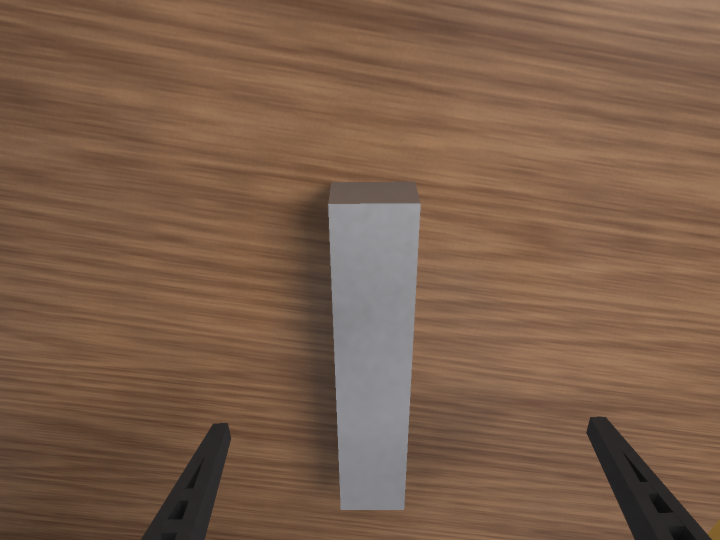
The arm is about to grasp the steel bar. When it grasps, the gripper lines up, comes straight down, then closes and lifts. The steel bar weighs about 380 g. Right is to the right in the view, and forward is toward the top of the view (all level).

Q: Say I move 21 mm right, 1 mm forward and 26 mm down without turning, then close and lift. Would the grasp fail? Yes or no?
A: No
